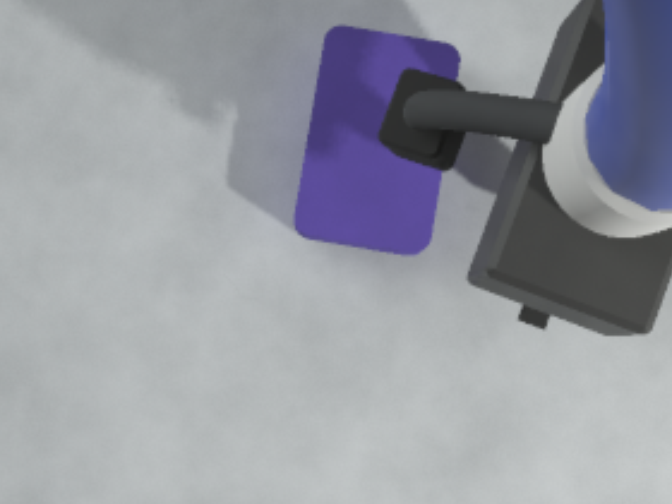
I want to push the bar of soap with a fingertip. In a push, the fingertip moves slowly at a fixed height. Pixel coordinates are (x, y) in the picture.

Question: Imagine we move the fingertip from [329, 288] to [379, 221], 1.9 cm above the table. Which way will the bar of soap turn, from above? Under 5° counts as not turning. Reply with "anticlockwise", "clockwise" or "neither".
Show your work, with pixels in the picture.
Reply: In the picture, it goes mostly up.
The center of mass is at [376, 142].
The push's line passes right of the center of mass.
Pushing up, right of the center of mass, turns it counterclockwise.
Answer: anticlockwise
